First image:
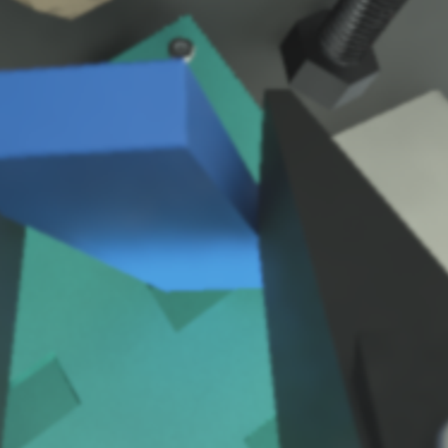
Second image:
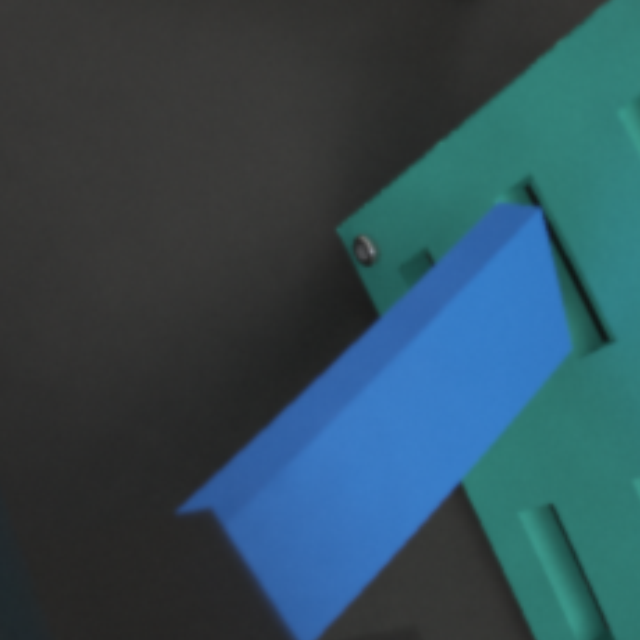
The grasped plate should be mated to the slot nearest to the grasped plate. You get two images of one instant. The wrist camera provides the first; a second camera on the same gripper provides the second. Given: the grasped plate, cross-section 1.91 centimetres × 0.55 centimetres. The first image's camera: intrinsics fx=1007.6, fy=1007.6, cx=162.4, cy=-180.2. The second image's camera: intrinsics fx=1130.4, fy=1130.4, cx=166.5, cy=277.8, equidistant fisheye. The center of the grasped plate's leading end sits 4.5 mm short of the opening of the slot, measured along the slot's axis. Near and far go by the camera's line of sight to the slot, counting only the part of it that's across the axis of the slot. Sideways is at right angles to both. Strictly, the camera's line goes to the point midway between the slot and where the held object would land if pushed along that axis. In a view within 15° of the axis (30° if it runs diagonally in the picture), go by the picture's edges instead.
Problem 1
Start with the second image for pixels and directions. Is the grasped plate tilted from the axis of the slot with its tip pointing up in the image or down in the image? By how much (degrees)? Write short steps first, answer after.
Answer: Tip at (537, 276)
30 mm back along its center line: (378, 447)
If it were straight, that would be at (331, 375)
The difference has a component of 85.2 px down in the image
At about 10.16 px/mm, that's 85.2 / 10.16 = 8.4 mm
Its back end leans asin(8.4 / 30) = 16° that way, so its tip points up in the image
So: 16° up

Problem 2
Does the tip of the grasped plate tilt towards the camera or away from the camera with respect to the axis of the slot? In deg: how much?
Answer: 1° away

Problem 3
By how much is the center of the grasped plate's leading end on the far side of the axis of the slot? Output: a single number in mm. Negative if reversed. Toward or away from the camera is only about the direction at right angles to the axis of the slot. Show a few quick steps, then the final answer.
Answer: The second image: tip at (537, 276), slot at (554, 268)
The first image: tip at (229, 267), slot at (219, 265)
Let g be the gap along the axis, d the offset away from the second image's camera, and s the offset downward in the second image
s ≈ 0.0 mm
In the second image it looks 2.1 mm out along the axis: 0.73 g + 0.68 d = 2.1
In the first image it looks 1.4 mm across the axis (right is positive): -0.8 d - 0.6 s = 1.4
Solving: g = 4.5 mm, d = -1.7 mm
So: -1.7

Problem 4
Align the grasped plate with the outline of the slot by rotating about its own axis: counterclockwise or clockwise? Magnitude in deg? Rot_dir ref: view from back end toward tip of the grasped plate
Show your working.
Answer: Across its tip, its midline runs from (517, 272) to (558, 280)
Matched to the slot, that would run from (523, 284) to (552, 267)
So it's rolled about 34° clockwise
So: 34° counterclockwise
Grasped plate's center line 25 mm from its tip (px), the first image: (204, 247)
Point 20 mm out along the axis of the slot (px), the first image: (233, 223)
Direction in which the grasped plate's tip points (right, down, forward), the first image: [0.18, 0.48, 0.86]
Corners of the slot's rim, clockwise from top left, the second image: (493, 199), (530, 173), (617, 341), (575, 360)
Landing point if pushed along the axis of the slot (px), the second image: (563, 263)
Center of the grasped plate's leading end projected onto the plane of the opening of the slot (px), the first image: (226, 276)

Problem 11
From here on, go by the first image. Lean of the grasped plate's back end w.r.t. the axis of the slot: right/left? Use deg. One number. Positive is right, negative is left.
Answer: -9

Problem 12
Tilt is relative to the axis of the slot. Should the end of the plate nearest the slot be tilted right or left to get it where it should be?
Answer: left

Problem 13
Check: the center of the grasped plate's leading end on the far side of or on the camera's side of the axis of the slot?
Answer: Camera's side

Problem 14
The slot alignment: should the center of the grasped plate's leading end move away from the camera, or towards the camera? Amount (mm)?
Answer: 1.0 mm away
